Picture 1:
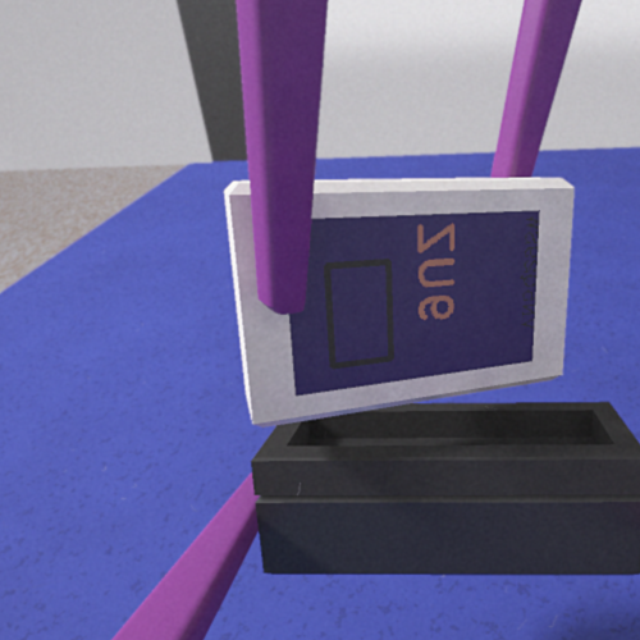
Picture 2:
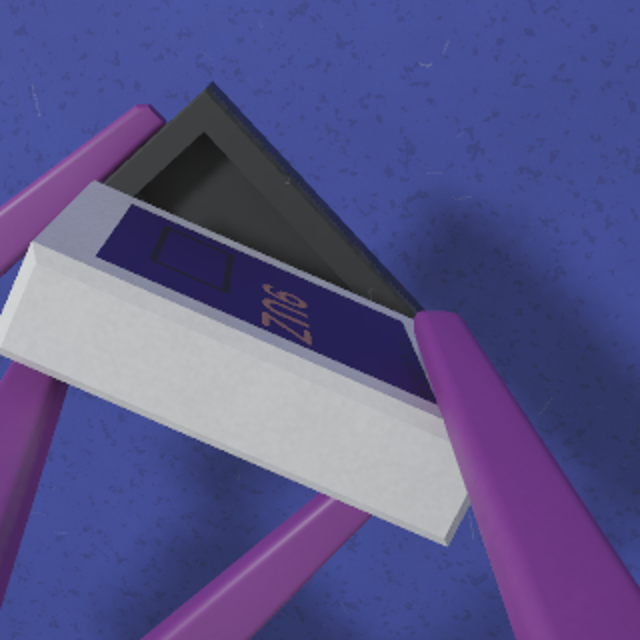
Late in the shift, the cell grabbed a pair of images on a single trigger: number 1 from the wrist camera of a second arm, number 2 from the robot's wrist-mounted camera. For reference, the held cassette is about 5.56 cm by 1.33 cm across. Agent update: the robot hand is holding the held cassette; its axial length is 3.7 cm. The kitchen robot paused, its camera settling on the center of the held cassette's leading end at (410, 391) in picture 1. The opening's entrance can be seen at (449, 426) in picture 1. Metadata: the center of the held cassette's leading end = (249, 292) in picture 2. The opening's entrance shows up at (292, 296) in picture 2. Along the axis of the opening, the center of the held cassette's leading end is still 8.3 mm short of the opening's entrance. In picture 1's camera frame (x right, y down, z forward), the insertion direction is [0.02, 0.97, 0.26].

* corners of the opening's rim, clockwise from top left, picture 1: (307, 411), (593, 409), (614, 444), (286, 446)
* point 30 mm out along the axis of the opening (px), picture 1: (446, 269)
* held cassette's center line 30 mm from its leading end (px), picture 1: (407, 222)
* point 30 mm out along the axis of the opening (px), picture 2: (301, 367)
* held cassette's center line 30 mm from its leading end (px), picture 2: (244, 375)
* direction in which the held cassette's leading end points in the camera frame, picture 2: [0.03, -0.13, 0.99]
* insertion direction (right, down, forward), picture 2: [0.02, -0.10, 1.00]
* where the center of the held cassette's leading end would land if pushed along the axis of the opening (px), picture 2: (250, 277)
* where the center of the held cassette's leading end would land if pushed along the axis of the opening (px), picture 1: (412, 433)
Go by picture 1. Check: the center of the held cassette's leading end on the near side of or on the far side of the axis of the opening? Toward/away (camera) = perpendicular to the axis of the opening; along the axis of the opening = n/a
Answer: near side
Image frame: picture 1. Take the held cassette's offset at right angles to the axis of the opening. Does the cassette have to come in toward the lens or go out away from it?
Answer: out
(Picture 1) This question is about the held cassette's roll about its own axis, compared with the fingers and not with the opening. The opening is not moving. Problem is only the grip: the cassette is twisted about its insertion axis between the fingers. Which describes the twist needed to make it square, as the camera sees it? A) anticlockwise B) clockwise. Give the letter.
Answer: A
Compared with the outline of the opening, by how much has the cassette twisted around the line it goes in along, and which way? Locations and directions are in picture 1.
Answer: Anticlockwise, 23°.
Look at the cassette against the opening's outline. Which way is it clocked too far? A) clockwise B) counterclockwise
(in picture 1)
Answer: B
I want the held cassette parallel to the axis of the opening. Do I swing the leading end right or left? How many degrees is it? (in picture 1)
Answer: right, 1°
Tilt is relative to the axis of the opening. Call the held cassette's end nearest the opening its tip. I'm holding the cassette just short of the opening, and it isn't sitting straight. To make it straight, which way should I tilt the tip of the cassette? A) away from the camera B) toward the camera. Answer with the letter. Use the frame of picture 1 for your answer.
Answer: B
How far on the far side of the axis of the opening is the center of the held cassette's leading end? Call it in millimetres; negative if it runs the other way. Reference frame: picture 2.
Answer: -3.4
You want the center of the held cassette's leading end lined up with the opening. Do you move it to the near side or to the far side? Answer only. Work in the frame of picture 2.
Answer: far side
